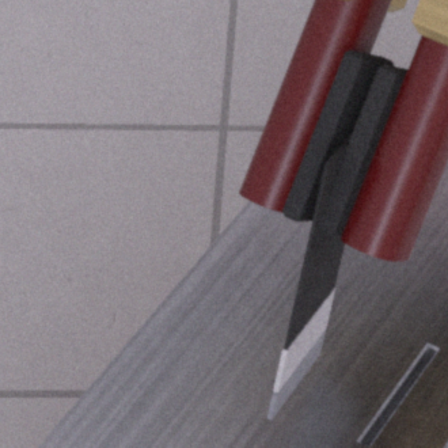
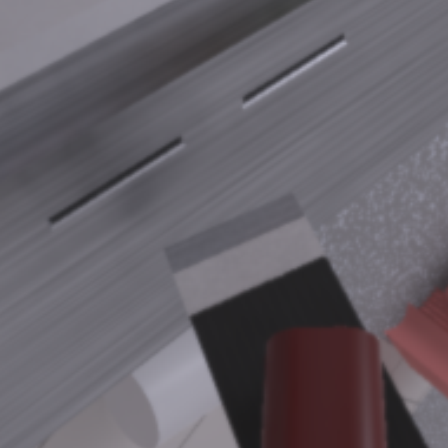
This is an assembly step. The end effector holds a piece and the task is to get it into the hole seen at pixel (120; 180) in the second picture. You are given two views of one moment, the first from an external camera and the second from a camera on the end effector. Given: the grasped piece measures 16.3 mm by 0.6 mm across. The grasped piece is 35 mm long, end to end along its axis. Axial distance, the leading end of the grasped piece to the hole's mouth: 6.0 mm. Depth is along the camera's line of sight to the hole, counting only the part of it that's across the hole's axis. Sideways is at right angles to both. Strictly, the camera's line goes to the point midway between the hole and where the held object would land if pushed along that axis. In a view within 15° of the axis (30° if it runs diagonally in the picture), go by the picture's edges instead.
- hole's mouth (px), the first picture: (399, 394)
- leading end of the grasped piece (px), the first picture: (294, 385)
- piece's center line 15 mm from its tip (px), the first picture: (317, 282)
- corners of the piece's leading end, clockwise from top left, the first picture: (315, 353), (319, 354), (272, 419), (267, 417)
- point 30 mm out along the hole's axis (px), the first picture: (403, 240)
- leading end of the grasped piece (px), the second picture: (229, 221)
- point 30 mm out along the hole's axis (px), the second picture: (316, 353)
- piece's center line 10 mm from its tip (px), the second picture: (258, 285)
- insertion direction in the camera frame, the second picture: [-0.71, -0.52, 0.47]
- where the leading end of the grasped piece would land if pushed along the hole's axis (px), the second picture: (196, 194)
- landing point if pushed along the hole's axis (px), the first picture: (295, 414)
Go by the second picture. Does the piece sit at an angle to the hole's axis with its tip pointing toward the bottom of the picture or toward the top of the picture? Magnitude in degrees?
20° up
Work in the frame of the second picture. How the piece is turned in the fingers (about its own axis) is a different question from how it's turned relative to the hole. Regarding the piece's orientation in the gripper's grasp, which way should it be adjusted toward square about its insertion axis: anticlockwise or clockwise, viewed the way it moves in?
Clockwise
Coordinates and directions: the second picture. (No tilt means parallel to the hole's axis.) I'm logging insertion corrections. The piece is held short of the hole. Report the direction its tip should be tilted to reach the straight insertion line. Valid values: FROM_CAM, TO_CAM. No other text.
TO_CAM
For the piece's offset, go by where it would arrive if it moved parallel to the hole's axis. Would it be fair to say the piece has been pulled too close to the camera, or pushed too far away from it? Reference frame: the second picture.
pushed
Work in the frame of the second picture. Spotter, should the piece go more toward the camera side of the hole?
Yes
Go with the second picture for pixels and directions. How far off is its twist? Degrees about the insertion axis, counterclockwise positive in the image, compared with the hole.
+9
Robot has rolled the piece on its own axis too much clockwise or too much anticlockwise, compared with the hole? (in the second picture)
anticlockwise
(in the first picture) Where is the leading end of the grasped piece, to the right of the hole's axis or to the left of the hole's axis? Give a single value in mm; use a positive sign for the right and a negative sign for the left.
-12.9
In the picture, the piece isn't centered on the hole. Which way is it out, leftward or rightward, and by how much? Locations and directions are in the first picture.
Leftward, 12.9 mm
